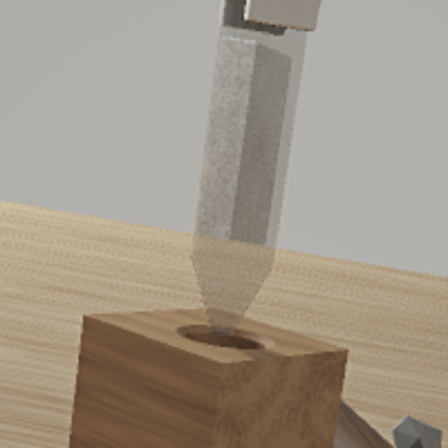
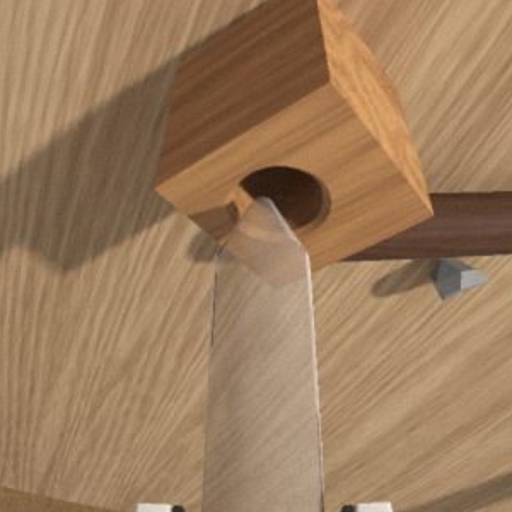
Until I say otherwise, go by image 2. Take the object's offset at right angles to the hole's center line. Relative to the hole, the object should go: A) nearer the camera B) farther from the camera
B
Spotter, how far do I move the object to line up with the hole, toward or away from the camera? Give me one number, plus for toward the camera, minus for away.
-2.3 mm
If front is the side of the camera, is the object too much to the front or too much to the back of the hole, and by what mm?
Too much to the front, 2.3 mm.
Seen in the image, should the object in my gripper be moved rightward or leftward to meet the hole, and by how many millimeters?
Rightward, 4.7 mm
